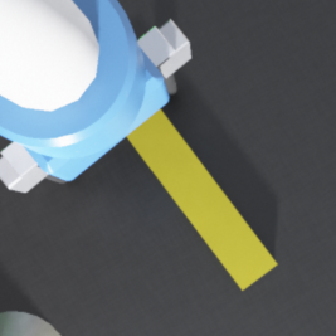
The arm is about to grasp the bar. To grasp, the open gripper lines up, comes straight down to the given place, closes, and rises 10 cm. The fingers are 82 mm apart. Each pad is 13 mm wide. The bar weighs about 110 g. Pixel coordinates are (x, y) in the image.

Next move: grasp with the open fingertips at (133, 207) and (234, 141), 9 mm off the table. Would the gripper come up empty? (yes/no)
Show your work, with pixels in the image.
Way in: clear.
The fingers overlap it by 18 mm from their tips.
Width at the pads: 28 mm
Once gripped, the pads press on it head-on.
Weight: about 110 g
Center of mass: (191, 186), 10 mm horizontally from the middle of where it's gripped
The pads can hold that.
Answer: no
